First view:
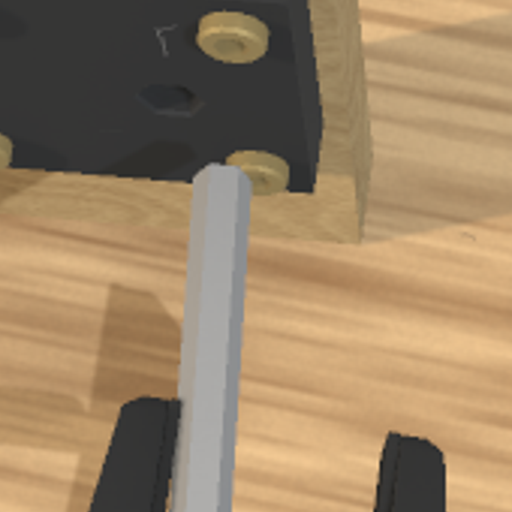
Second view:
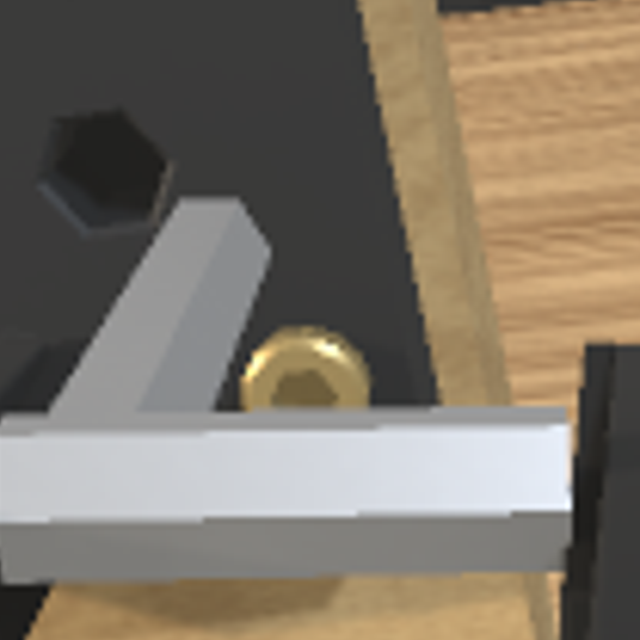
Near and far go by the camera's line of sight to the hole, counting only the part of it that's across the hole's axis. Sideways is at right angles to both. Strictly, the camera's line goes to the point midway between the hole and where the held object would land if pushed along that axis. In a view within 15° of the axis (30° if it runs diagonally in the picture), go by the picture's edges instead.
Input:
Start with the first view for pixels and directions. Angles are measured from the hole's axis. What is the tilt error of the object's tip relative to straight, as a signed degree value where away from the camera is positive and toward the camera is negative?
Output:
+8°
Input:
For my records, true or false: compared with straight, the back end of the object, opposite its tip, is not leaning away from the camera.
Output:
True
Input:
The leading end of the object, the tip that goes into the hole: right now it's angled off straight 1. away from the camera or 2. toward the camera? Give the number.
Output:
1
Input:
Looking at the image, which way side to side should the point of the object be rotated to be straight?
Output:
Right
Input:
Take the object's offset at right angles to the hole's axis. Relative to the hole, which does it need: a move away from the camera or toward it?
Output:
toward
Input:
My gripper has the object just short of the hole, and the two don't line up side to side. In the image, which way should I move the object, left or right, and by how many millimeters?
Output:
Left, 6.4 mm
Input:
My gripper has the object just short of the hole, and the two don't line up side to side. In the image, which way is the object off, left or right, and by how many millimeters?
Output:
Right, 6.4 mm
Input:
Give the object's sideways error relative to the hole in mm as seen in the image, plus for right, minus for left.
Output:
+6.4 mm
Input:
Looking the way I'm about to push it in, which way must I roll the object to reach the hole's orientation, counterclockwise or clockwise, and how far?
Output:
Counterclockwise, 9°.
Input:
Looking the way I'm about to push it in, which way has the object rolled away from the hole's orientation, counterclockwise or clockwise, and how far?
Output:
Clockwise, 9°.
